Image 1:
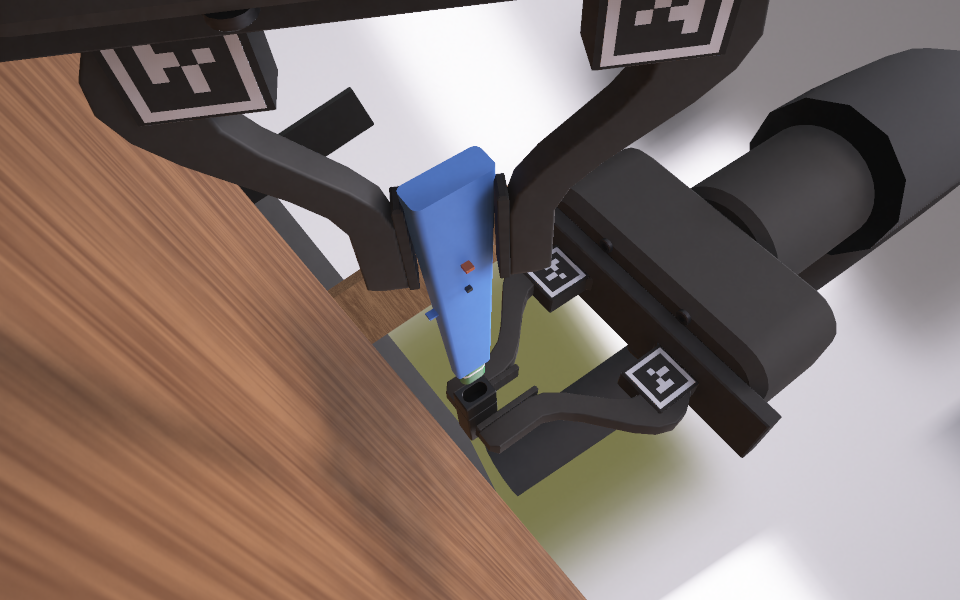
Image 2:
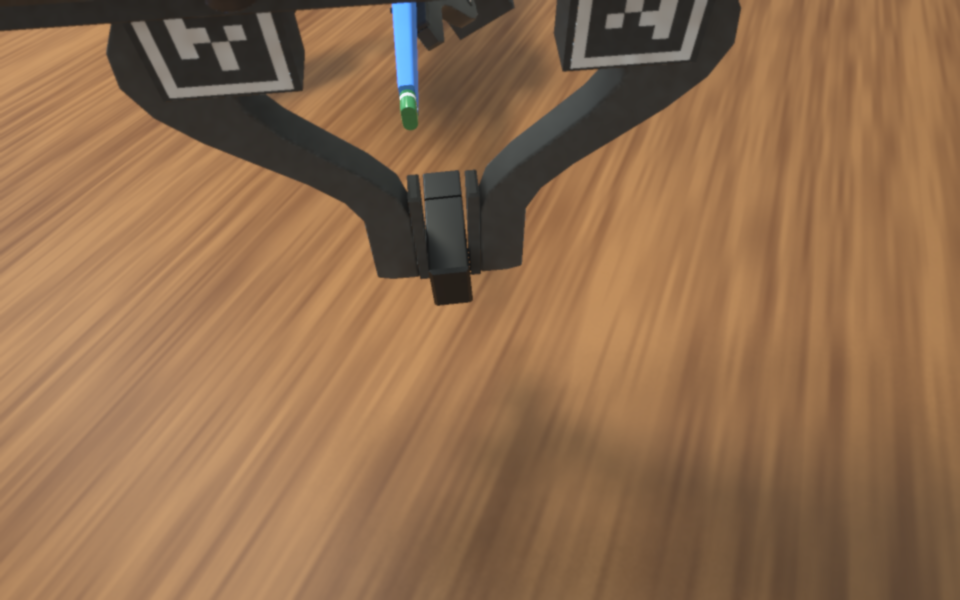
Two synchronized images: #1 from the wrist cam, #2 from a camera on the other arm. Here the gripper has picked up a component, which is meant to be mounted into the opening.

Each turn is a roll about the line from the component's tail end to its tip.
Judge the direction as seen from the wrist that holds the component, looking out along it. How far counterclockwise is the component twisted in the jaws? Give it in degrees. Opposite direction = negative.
28
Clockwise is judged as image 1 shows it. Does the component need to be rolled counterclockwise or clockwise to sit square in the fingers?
clockwise
